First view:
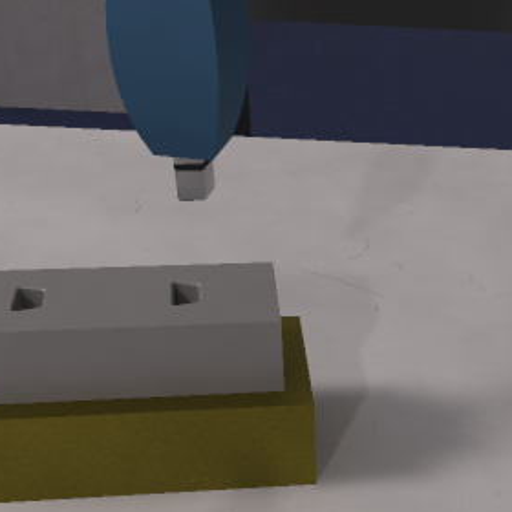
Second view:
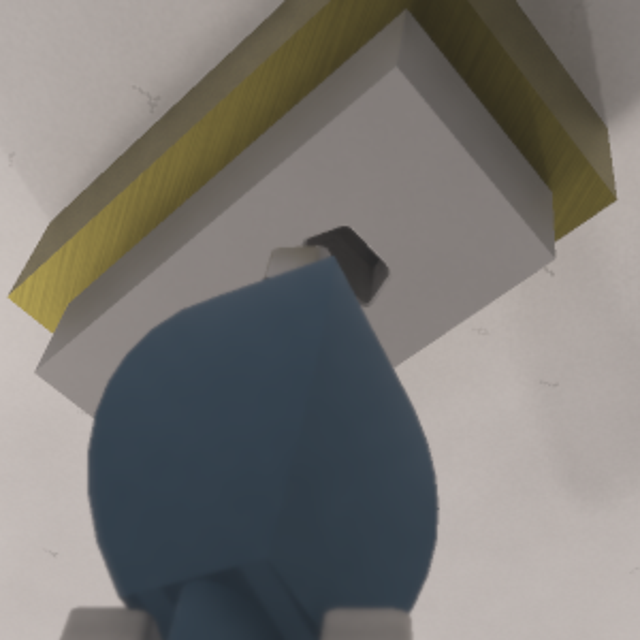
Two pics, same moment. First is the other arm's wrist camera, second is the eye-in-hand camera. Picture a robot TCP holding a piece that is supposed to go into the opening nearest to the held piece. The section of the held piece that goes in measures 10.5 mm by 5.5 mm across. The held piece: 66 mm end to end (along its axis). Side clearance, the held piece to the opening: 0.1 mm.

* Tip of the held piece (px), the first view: [198, 192]
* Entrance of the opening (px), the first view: [186, 292]
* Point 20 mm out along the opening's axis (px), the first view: [174, 195]
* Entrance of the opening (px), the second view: [352, 262]
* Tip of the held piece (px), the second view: [318, 283]
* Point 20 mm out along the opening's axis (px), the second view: [333, 363]
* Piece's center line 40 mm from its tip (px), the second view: [255, 567]
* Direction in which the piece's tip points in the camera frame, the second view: [0.03, -0.72, 0.69]
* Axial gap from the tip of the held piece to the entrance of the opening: 18 mm
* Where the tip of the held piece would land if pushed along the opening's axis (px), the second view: [337, 197]
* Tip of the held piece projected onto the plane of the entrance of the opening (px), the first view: [206, 277]

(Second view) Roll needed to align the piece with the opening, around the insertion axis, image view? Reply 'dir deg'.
ccw 18

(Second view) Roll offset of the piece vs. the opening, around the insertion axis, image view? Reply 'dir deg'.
cw 18

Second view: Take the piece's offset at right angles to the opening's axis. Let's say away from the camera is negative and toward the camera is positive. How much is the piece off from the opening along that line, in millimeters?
+8 mm

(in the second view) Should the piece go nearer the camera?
No
